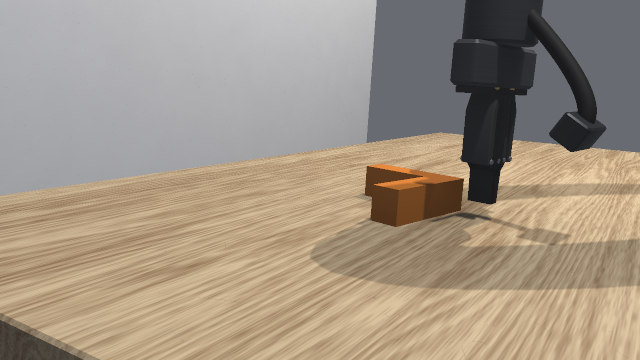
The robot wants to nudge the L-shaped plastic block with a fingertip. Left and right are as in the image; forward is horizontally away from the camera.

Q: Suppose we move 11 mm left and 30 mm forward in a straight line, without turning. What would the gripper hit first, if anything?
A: The L-shaped plastic block
